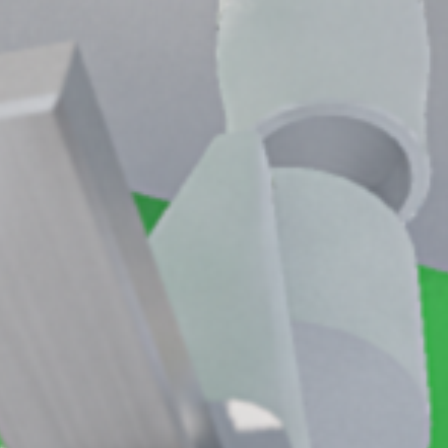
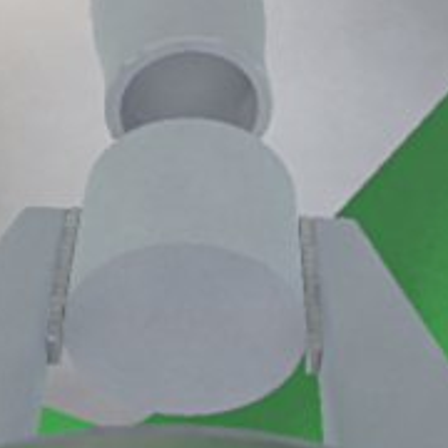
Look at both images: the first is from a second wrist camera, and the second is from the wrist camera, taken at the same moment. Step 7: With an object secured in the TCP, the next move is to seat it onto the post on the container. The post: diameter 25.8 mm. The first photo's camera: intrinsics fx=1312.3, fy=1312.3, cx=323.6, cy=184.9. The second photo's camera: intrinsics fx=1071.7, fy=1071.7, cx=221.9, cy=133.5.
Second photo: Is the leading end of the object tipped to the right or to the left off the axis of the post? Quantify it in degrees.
5 deg right
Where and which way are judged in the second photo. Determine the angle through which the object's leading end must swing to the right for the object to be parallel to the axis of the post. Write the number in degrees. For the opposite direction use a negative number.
-5
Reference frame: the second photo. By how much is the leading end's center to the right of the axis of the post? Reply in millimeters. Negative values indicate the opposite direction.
-1.5
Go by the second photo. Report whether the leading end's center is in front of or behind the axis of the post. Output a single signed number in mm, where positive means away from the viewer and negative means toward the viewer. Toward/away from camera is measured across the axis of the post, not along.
5.1
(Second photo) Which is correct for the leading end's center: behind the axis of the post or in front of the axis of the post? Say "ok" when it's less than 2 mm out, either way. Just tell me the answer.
Behind
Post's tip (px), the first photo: [328, 181]
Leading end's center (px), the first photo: [286, 271]
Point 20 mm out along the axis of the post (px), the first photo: [333, 295]
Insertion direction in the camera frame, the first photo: [-0.02, -0.66, 0.76]
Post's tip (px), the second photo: [189, 111]
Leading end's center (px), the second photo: [190, 203]
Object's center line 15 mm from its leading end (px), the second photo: [187, 276]
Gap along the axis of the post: 15.7 mm
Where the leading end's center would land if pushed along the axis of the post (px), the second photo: [183, 139]
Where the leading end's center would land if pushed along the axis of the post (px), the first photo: [286, 183]
